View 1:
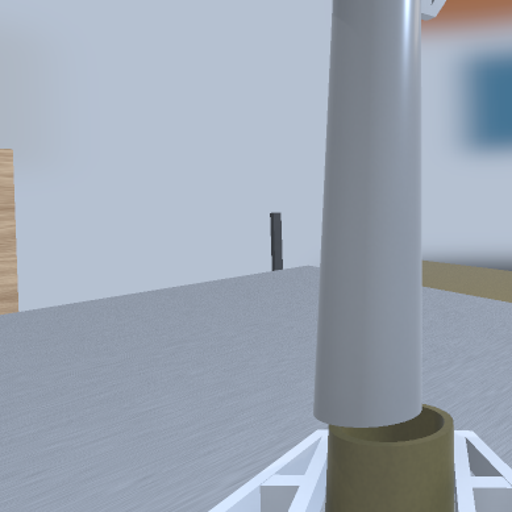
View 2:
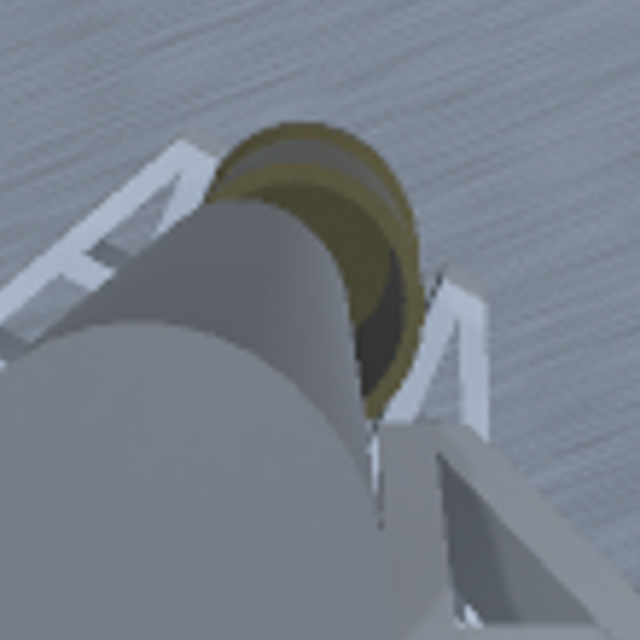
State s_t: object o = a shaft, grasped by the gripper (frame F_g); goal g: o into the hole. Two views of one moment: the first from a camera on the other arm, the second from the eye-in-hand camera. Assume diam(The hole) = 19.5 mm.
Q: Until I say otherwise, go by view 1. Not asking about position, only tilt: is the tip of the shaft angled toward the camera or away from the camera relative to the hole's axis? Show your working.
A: If it were straight, the shaft would be seen about 73° from end-on
It's seen about 75° from end-on
Its back end leans 75 - 73 = 2° away from the camera, so its tip points toward the camera
Answer: toward

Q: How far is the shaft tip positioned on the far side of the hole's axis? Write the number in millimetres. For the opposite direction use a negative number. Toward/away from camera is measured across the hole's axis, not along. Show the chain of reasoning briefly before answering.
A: Tip at (368, 409), hole at (391, 420)
Gap along the axis ≈ 2.9 mm
Pushed straight in, it lands at (367, 426)
Its miss has a component of 5.4 px toward the camera
Scale that way ≈ 2.01 px/mm
Offset = 5.4 / 2.01 = 2.7 mm
Answer: -2.7
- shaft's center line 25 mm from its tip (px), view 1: (371, 267)
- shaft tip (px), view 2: (239, 318)
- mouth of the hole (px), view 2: (295, 300)
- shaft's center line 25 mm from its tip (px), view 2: (226, 354)
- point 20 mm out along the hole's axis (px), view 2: (291, 333)
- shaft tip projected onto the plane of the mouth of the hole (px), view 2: (240, 313)

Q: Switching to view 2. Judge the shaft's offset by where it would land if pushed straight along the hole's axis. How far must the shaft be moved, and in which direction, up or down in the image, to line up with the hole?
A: 1.1 mm up

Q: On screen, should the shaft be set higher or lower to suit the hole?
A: higher
